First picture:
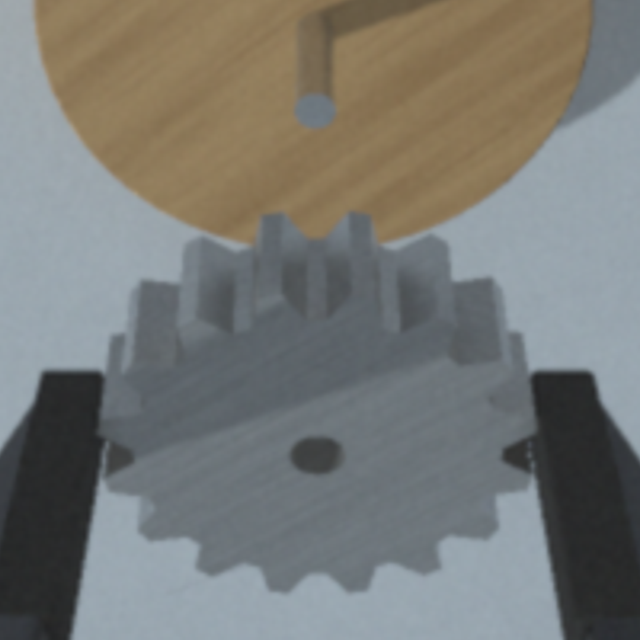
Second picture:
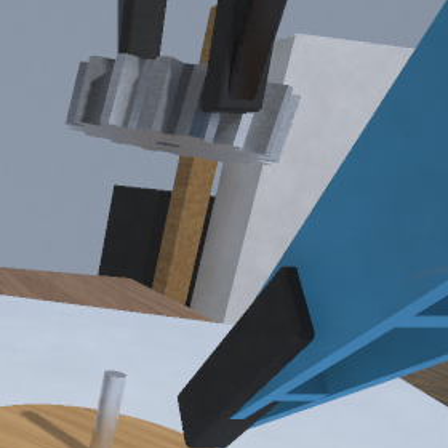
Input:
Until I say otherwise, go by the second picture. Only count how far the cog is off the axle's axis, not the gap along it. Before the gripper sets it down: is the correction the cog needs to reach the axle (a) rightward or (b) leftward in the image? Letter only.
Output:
b
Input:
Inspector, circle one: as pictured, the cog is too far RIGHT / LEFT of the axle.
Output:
Right
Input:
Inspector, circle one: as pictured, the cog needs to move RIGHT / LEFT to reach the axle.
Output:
Left
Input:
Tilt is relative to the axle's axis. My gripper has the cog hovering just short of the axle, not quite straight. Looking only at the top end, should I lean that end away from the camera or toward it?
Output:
Toward the camera.
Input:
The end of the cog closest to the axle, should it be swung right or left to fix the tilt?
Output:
It should be swung right.
